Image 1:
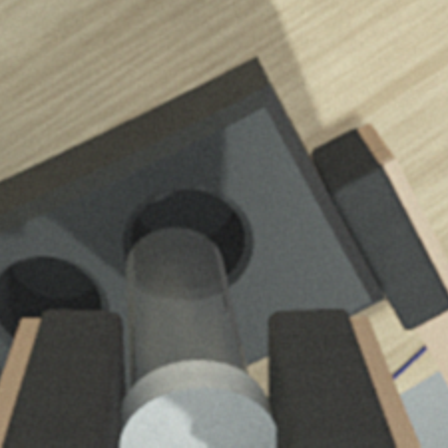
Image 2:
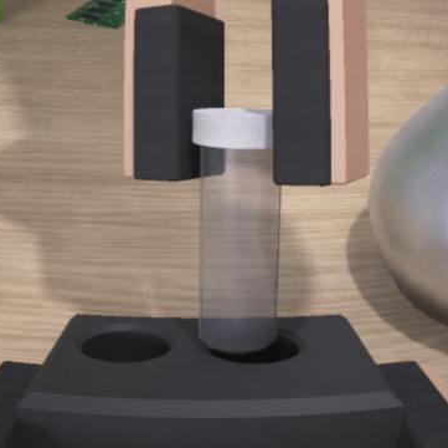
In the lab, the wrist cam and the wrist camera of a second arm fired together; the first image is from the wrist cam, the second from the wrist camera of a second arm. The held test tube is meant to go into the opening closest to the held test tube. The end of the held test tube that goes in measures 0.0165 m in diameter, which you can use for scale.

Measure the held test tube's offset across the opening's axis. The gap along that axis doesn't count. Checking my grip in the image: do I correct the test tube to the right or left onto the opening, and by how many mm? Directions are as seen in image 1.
Right, 2.6 mm
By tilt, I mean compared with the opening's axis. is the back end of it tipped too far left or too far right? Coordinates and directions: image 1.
right
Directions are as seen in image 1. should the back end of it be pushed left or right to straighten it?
left
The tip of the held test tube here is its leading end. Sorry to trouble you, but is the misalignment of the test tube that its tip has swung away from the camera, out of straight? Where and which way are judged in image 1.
No
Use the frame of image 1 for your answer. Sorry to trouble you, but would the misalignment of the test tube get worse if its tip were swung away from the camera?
No
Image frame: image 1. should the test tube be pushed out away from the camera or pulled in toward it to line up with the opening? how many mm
pulled in toward the camera, 3.4 mm
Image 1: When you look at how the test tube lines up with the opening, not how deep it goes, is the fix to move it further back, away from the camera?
No
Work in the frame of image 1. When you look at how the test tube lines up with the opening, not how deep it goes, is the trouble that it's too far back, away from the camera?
Yes
